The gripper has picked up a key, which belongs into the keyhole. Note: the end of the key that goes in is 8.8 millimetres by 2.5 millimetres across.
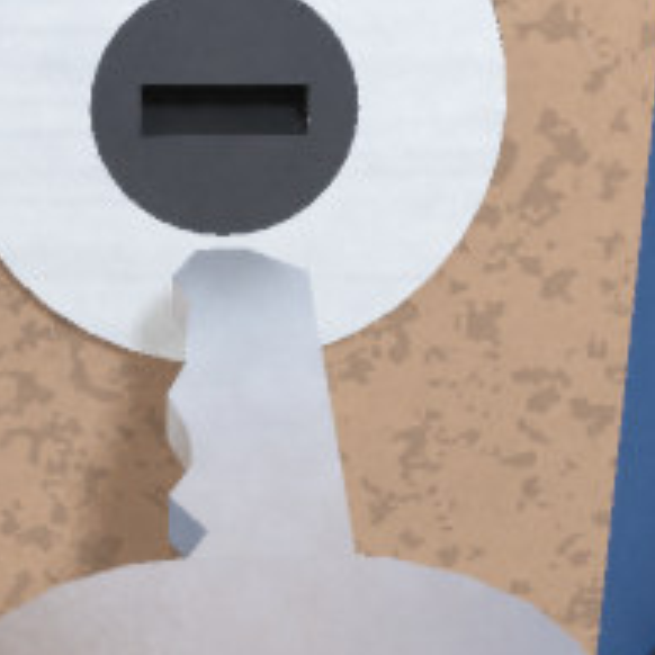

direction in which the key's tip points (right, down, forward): [-0.02, -0.62, 0.78]
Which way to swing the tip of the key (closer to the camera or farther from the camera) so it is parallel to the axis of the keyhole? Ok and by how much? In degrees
1 degree farther
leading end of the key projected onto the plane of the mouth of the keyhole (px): (222, 198)
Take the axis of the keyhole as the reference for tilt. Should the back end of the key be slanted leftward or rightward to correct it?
It should be slanted leftward.
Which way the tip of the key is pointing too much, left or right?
It points too much to the left.
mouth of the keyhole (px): (224, 109)
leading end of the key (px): (221, 270)
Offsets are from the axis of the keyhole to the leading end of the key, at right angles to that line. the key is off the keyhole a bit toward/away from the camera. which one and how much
away, 5.2 mm
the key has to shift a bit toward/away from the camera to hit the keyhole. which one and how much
toward, 5.2 mm
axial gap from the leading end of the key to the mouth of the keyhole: 9.2 mm
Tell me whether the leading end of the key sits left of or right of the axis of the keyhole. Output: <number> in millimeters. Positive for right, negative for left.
-0.1
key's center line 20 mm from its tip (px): (242, 455)
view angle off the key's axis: 26 degrees
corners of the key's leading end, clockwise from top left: (197, 249), (246, 248), (246, 290), (197, 292)
